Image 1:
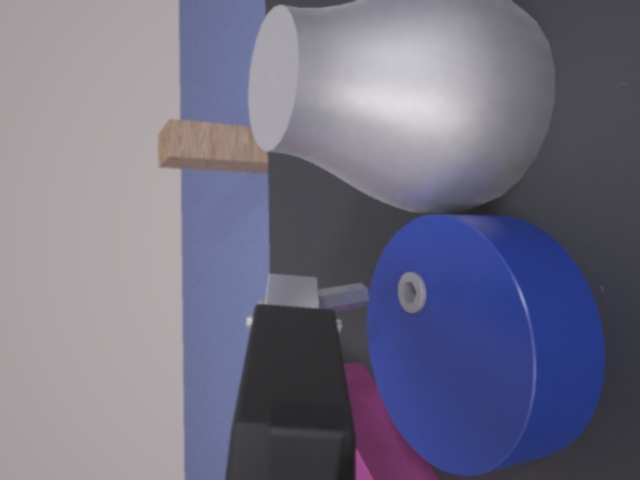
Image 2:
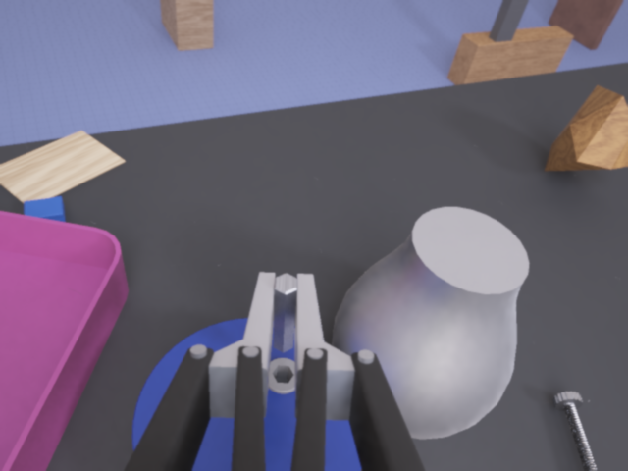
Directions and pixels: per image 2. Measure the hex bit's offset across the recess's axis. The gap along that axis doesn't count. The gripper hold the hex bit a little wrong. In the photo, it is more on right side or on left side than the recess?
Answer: Left side
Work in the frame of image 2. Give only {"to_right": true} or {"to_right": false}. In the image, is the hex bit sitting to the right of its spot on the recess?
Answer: {"to_right": false}
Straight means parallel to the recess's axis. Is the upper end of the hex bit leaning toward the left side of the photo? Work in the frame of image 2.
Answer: Yes
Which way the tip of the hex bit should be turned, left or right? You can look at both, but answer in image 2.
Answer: It should be turned to the left.
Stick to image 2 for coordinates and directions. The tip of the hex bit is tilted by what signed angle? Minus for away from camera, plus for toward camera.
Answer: -4°
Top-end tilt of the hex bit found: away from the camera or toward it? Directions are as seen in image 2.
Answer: The top end is tilted 4° toward the camera.
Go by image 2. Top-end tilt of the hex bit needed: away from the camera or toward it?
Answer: The top end needs tilting 4° away from the camera.
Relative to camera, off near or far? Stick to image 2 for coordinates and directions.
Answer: Far
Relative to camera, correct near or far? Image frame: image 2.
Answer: Near
